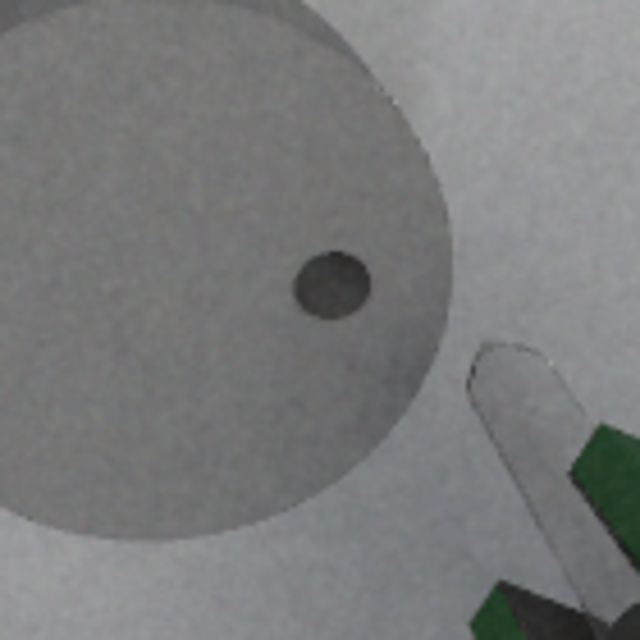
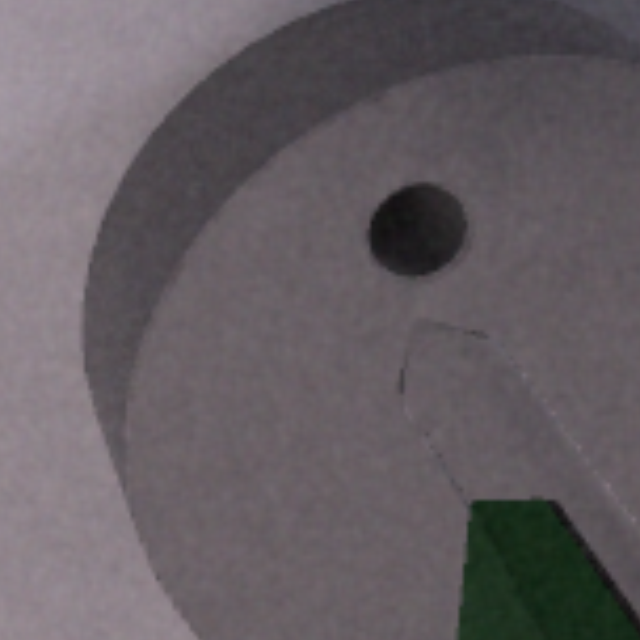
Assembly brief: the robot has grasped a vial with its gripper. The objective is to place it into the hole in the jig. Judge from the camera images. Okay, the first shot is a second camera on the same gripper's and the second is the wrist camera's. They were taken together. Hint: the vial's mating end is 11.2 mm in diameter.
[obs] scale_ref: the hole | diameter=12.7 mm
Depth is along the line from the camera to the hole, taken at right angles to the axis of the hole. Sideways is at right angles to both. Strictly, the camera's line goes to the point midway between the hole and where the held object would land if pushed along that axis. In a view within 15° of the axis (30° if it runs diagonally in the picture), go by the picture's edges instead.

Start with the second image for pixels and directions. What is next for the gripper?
Shift the vial 0.015 m right and 0.007 m down in the image. Then slide it straight in.
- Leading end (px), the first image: [488, 348]
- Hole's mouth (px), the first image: [333, 288]
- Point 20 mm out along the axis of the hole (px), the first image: [358, 347]
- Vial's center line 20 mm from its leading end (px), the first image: [536, 425]
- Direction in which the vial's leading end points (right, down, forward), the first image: [0.05, -0.30, 0.95]
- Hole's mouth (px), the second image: [420, 233]
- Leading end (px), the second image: [420, 330]
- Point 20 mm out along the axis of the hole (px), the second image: [482, 304]
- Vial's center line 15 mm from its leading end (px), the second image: [473, 408]
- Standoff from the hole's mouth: 0.039 m
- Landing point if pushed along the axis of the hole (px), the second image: [307, 185]
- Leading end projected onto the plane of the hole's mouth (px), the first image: [416, 230]
